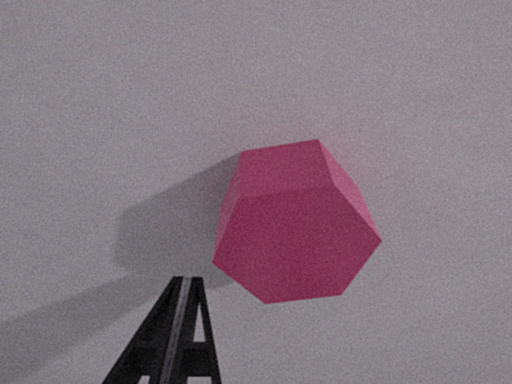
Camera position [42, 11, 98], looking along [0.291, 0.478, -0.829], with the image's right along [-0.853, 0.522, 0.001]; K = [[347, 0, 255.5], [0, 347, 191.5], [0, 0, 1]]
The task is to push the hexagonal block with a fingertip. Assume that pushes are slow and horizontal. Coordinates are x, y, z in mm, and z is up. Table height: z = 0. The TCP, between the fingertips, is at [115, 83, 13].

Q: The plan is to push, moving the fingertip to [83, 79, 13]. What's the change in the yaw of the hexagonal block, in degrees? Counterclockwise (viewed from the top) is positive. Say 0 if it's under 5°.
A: 0
